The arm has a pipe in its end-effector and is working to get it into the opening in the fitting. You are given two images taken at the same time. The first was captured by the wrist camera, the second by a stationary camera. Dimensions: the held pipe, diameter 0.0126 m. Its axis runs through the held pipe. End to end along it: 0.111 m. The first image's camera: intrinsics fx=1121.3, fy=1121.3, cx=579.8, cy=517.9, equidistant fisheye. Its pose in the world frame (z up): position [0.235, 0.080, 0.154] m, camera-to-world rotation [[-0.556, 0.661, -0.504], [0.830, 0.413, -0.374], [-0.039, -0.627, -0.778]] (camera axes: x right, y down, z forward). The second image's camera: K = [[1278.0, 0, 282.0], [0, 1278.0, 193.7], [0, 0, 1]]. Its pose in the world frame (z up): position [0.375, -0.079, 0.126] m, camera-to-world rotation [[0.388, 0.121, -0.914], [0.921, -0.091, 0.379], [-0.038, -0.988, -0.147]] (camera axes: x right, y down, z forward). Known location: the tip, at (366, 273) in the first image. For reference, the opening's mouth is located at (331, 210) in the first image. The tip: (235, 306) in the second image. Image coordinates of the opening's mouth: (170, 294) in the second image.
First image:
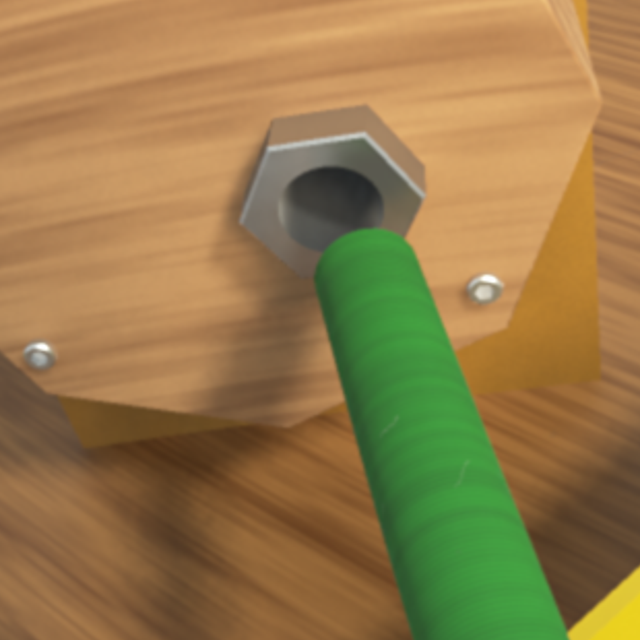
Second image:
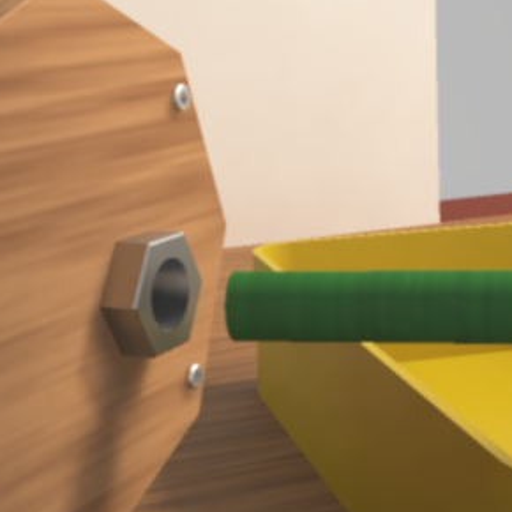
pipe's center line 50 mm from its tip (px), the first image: (475, 596)
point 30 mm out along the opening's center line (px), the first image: (320, 373)
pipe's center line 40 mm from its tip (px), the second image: (457, 307)
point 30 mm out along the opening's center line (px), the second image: (322, 305)
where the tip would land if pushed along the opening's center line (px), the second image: (183, 302)
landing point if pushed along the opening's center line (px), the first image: (368, 221)
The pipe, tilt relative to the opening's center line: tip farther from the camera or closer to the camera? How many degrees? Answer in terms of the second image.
closer, 11°
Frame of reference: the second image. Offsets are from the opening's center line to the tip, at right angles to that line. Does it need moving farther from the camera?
No.
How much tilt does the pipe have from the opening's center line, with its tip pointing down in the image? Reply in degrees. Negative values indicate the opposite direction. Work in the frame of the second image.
+4
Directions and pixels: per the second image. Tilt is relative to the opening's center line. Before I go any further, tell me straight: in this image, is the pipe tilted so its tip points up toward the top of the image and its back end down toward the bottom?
No
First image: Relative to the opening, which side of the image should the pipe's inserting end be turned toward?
Right
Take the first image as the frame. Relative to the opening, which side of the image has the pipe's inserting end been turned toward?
Left
